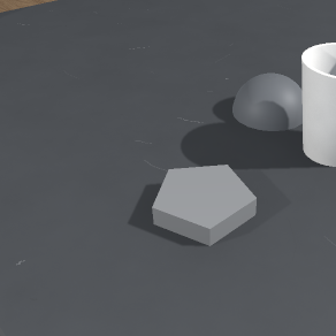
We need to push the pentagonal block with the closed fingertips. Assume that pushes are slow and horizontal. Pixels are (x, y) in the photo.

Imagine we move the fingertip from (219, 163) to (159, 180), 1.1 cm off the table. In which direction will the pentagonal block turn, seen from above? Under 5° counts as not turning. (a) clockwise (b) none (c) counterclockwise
c
